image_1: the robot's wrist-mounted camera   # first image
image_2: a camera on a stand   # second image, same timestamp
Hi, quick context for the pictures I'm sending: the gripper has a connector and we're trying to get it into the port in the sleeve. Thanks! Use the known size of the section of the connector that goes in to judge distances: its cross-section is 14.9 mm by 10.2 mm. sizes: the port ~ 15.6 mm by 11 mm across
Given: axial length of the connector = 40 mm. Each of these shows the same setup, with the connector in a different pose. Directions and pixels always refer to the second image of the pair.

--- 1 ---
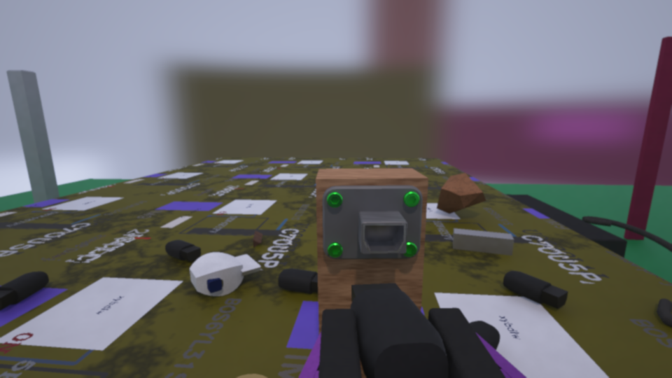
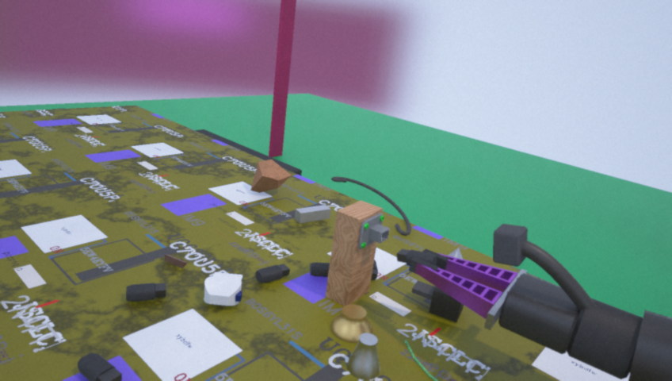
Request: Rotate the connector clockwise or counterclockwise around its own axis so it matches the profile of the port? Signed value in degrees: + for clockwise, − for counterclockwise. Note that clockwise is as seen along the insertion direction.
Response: 0
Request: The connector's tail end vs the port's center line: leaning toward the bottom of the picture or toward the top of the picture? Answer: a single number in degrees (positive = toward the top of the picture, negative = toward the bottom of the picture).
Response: +11
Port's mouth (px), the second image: (384, 235)
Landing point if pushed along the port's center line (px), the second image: (380, 247)
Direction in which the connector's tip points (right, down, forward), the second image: [-0.86, -0.11, 0.51]

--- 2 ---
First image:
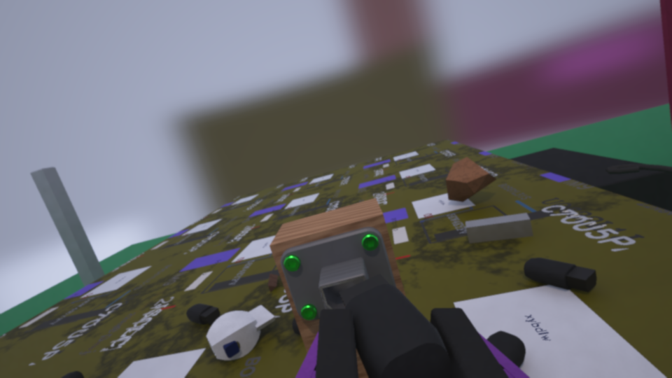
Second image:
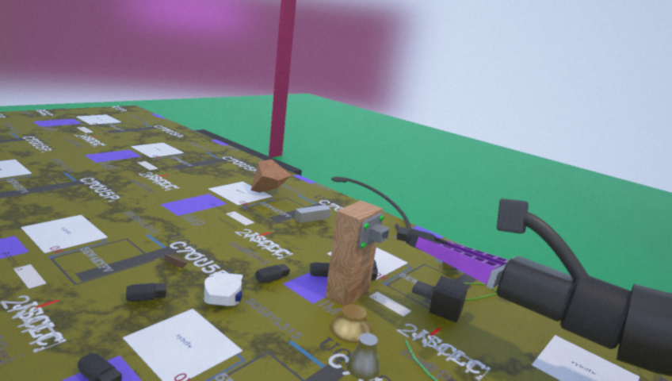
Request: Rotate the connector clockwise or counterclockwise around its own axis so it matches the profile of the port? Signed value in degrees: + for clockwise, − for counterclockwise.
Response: +4
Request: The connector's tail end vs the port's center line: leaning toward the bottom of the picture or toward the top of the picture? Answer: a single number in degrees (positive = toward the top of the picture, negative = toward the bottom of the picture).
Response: +8
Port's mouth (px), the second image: (384, 235)
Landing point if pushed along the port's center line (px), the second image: (389, 229)
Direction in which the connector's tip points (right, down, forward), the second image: [-0.92, -0.20, 0.34]

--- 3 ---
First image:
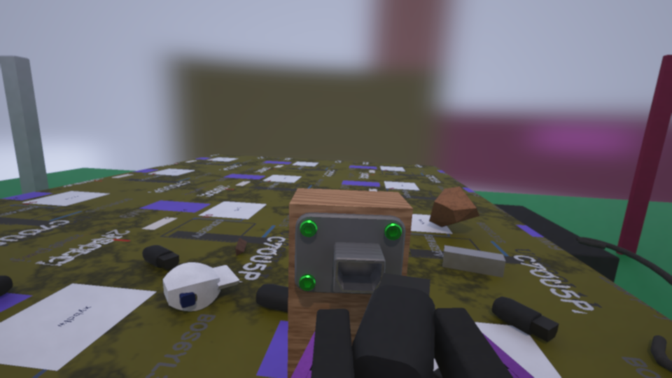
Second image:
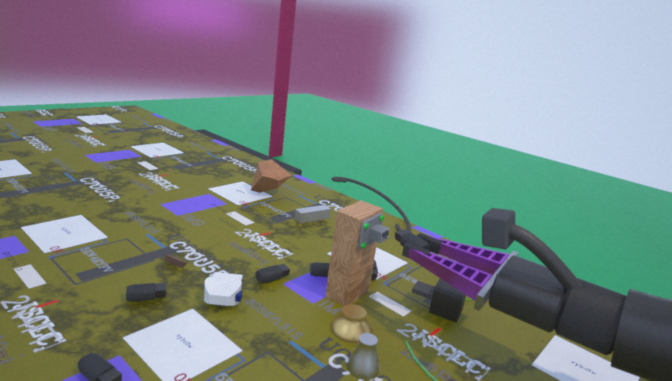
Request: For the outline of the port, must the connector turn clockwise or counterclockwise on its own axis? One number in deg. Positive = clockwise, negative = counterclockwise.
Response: +3
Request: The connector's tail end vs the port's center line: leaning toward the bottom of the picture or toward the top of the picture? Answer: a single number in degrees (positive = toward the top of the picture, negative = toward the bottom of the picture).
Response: -9
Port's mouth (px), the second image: (384, 235)
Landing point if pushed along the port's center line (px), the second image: (391, 231)
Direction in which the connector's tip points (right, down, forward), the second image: [-0.58, -0.35, 0.74]

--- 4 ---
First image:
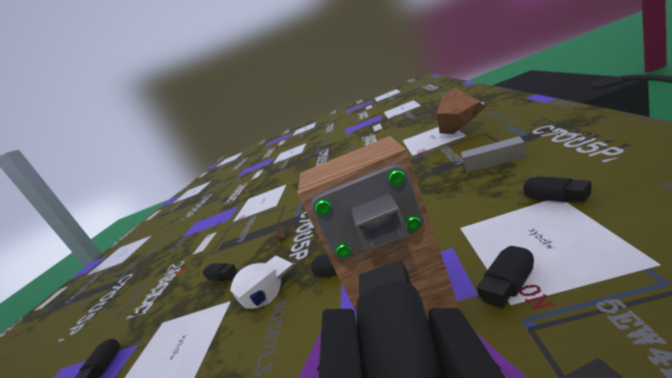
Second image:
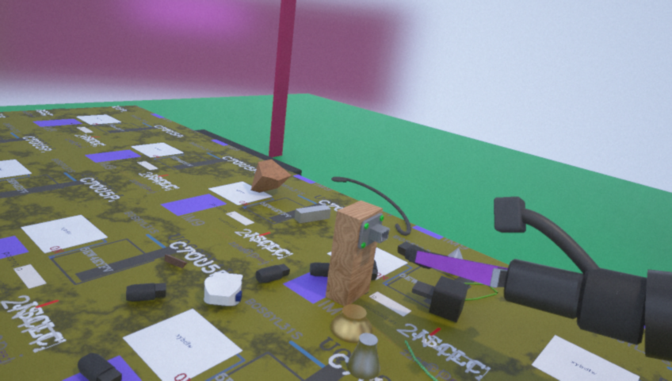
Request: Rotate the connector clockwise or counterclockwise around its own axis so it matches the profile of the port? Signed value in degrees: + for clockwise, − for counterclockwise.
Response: +4
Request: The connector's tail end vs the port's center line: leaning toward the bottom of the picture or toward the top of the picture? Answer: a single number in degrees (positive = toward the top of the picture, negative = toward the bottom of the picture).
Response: -4
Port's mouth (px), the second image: (384, 235)
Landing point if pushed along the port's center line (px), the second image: (382, 239)
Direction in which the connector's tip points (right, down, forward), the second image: [-0.72, -0.31, 0.62]

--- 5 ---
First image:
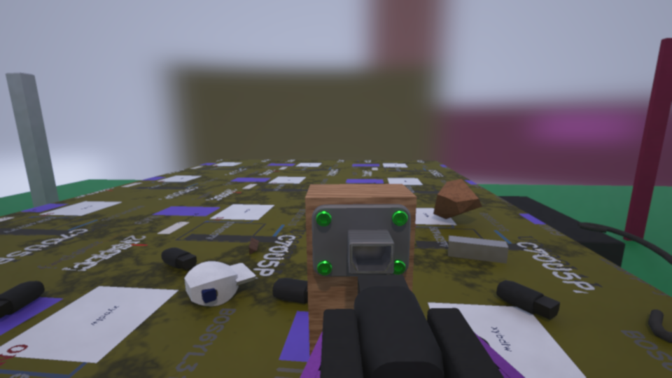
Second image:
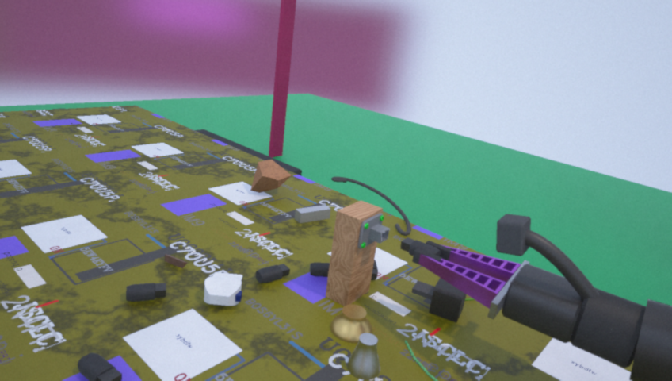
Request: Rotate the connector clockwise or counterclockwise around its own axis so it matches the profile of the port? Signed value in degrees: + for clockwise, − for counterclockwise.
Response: 0
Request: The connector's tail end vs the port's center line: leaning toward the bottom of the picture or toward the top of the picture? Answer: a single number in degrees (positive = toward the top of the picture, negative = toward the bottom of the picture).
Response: 0
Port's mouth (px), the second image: (384, 235)
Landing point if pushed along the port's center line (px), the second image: (384, 235)
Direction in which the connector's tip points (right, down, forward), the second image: [-0.80, -0.29, 0.52]
